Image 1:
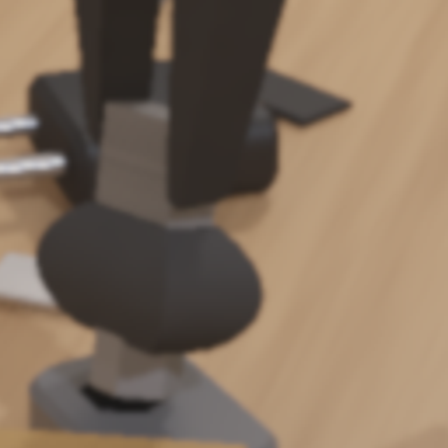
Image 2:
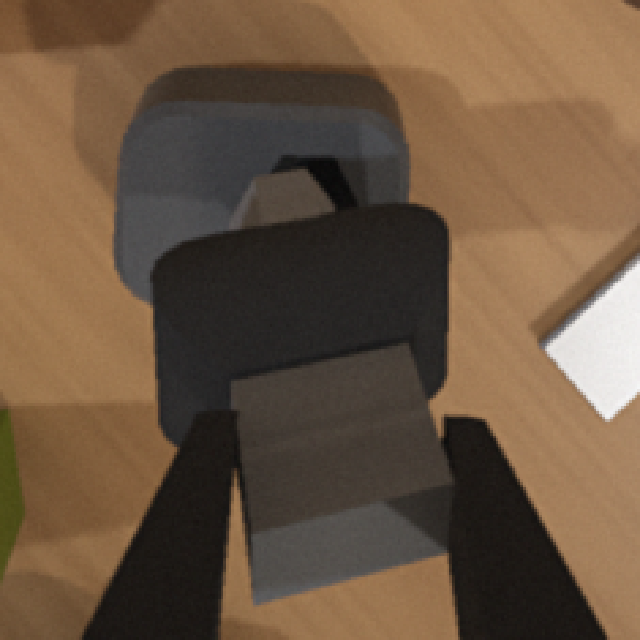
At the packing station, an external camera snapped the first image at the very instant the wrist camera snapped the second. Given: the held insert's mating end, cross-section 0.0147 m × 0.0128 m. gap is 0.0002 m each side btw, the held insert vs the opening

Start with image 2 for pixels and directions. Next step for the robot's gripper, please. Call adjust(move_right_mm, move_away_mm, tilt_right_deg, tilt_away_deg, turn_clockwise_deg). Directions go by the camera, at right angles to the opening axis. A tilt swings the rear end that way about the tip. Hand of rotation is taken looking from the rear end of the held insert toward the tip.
adjust(3.5, 0.1, -12, -13, 5)
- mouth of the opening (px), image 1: (124, 392)
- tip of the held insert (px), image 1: (134, 388)
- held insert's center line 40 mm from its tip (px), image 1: (160, 144)
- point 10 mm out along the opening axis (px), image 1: (125, 338)
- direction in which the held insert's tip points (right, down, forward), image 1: [-0.10, 0.99, 0.12]
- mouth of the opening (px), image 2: (305, 202)
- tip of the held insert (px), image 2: (280, 210)
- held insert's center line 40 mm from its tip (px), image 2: (343, 491)
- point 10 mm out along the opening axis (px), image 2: (305, 241)
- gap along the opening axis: 2 mm
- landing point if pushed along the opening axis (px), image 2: (281, 201)
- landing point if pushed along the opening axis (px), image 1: (134, 401)
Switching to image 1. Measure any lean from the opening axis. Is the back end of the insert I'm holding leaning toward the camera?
No.
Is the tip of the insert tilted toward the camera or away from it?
toward
